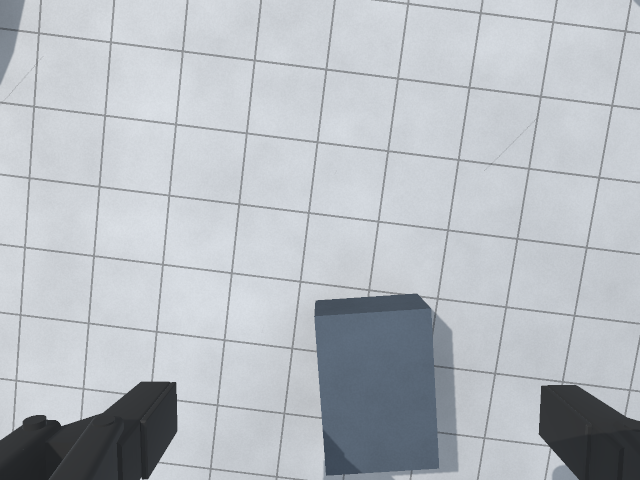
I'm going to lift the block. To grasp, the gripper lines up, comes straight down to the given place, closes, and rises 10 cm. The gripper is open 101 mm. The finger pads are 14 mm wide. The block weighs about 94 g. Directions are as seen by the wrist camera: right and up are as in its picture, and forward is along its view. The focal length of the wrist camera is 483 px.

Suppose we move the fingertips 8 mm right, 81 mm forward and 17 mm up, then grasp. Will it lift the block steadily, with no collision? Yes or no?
Yes

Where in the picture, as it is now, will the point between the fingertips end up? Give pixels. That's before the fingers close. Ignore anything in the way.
(360, 307)
